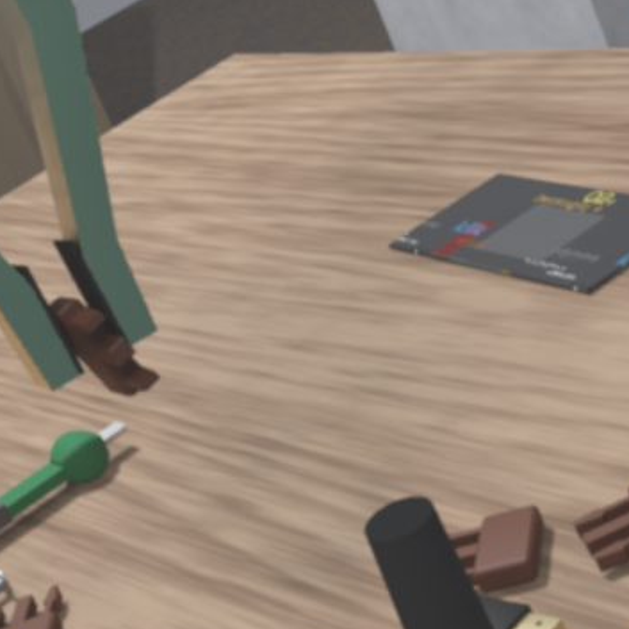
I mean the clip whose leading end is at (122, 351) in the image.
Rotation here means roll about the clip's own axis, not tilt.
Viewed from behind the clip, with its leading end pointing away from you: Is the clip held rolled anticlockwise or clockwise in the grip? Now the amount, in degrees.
15° clockwise
